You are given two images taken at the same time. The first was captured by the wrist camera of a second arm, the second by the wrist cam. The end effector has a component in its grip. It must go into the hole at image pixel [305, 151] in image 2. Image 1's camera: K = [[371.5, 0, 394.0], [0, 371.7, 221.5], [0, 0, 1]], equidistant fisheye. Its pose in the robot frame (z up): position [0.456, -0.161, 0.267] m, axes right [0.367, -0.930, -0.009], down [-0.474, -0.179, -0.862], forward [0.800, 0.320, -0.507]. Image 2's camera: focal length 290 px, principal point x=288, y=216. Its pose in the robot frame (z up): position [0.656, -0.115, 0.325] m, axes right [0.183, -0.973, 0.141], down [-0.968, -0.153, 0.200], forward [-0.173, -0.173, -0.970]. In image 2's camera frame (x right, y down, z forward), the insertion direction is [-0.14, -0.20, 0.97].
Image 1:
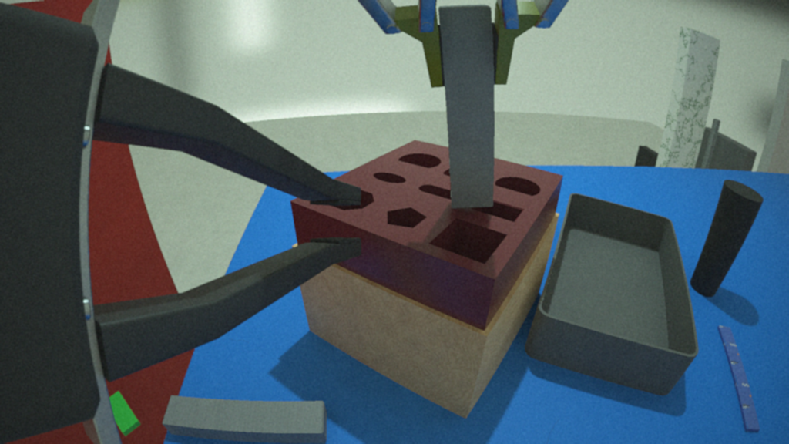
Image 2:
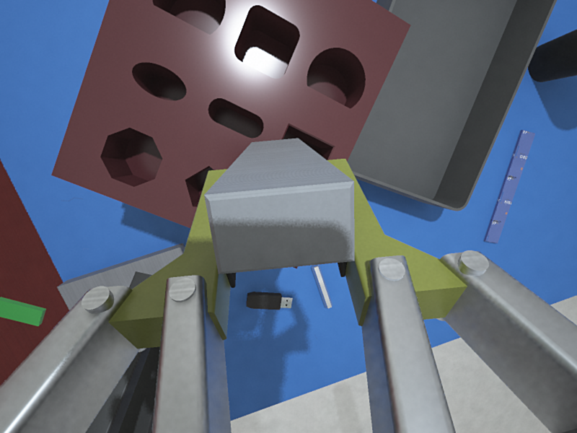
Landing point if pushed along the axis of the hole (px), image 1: x=470, y=207
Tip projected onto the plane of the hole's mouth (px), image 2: x=275, y=154

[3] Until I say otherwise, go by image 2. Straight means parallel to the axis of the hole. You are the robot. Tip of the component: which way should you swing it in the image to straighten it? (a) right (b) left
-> b

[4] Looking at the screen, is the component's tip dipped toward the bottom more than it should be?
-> No

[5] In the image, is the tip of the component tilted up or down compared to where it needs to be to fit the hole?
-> up

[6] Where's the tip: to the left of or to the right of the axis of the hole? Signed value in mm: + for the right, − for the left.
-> -17.0

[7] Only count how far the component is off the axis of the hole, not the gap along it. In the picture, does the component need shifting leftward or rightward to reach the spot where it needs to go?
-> It needs shifting rightward.
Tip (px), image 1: x=471, y=201
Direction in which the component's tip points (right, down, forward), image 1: [0.12, 0.80, 0.59]
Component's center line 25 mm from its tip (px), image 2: x=276, y=160

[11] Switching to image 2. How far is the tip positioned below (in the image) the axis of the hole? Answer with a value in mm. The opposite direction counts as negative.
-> +1.6

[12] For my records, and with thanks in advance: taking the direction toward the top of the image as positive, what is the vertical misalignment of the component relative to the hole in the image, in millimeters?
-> -1.6 mm

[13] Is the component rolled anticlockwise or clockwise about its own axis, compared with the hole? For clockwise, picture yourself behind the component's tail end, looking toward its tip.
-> Anticlockwise

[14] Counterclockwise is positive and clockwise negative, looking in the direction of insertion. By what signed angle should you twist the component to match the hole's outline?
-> -30°
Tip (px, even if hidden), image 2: x=276, y=154
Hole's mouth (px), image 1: x=497, y=208
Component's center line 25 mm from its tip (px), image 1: x=471, y=165
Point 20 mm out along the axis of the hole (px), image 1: x=501, y=179
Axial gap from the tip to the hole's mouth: 4.2 mm
